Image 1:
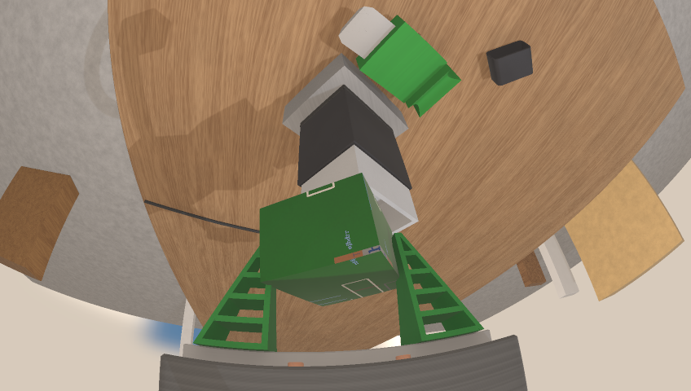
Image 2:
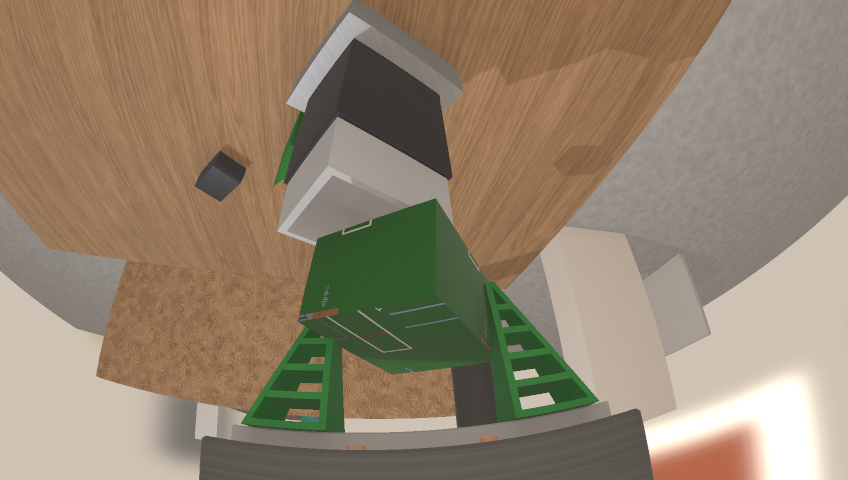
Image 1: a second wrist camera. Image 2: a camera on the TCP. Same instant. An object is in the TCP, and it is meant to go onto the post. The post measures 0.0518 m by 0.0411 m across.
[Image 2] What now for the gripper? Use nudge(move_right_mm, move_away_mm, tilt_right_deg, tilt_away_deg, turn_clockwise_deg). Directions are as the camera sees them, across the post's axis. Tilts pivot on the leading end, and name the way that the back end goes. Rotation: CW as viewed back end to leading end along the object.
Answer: nudge(-17.9, -11.1, 5, 5, -23)

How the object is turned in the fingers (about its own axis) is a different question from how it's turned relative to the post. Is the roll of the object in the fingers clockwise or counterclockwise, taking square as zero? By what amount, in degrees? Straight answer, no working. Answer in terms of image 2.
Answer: 26° counterclockwise
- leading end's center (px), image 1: (333, 220)
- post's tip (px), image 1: (362, 220)
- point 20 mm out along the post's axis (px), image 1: (367, 253)
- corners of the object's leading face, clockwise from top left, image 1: (259, 208), (361, 171), (391, 229), (315, 252)
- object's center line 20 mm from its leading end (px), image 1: (339, 259)
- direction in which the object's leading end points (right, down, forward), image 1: [-0.16, -0.81, 0.56]
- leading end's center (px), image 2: (411, 264)
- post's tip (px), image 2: (363, 229)
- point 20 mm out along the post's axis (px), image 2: (360, 278)
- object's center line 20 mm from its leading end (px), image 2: (409, 312)
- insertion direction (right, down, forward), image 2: [-0.06, -0.84, 0.55]
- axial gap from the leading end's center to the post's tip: 9 mm
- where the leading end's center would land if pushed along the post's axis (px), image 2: (410, 245)
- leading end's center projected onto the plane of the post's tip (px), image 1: (332, 206)
